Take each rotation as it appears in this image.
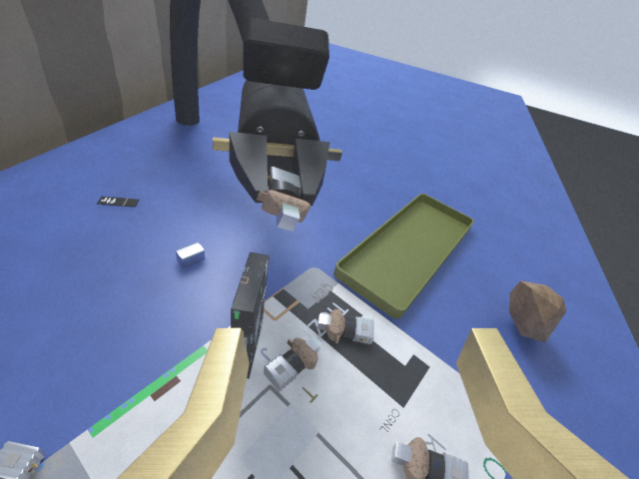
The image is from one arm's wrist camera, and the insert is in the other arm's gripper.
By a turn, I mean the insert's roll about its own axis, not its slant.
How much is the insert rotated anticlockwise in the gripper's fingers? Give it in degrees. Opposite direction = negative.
-16.8
